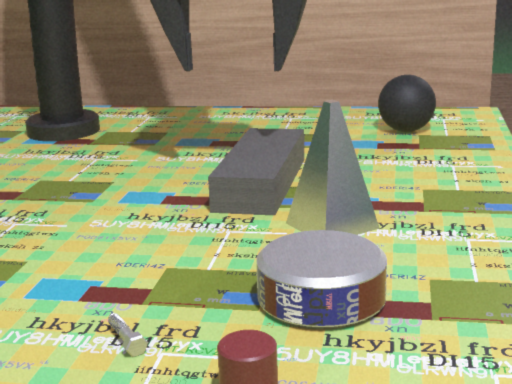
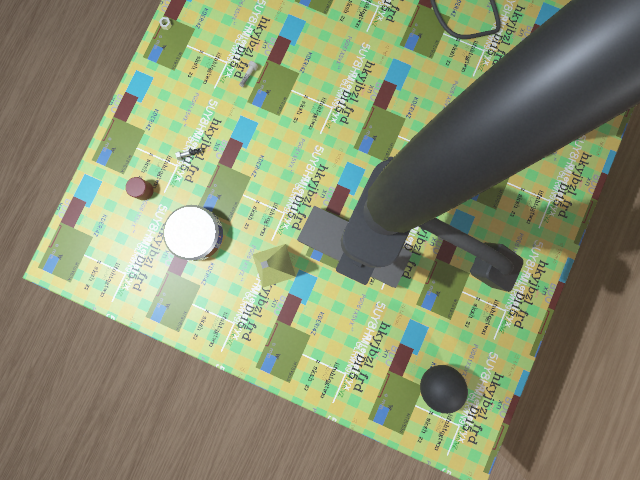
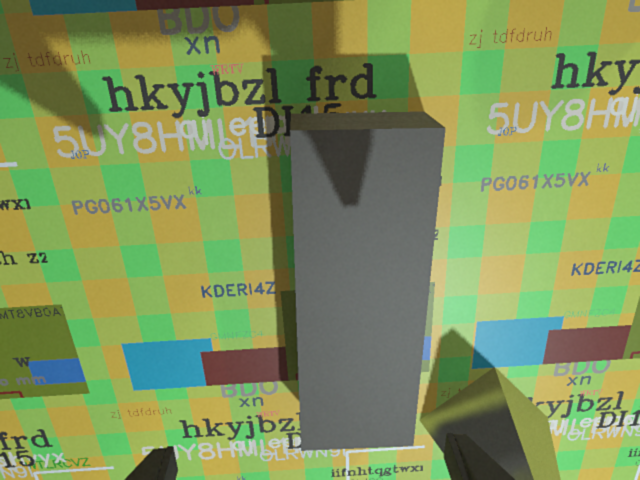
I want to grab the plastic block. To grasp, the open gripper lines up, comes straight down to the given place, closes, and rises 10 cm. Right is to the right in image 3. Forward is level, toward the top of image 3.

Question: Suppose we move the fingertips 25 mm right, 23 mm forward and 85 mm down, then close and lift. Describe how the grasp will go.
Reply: It's held firmly, and lifts cleanly.

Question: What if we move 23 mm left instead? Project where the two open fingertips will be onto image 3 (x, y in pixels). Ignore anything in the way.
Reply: (97, 460) and (368, 447)

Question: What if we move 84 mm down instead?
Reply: (218, 303) and (393, 297)

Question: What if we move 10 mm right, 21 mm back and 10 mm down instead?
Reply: (222, 475) and (459, 463)

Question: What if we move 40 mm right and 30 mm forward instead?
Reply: (311, 372) and (598, 360)

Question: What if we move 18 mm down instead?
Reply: (188, 411) and (429, 400)
